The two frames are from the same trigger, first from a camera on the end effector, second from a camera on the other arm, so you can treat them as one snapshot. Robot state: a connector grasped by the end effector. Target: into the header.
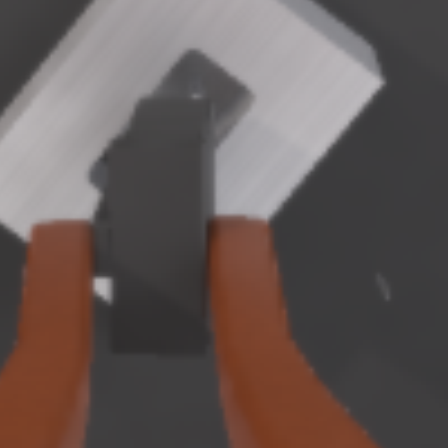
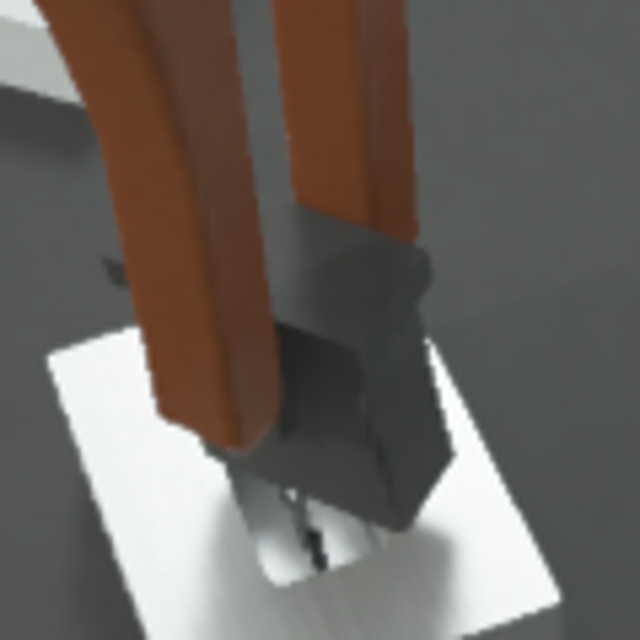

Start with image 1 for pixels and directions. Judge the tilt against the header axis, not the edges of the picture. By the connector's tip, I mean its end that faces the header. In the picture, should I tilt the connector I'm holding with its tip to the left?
Yes
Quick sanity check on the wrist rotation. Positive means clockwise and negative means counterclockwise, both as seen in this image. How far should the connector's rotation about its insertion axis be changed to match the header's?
39°
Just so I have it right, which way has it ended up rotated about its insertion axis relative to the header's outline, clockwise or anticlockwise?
Anticlockwise
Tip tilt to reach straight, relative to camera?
3° toward the camera.
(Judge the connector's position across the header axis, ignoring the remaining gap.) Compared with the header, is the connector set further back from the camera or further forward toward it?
Further back
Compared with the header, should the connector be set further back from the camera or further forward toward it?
Further forward
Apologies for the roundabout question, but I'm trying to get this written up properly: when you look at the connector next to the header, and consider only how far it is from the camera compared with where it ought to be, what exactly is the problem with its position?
It's too far from the camera
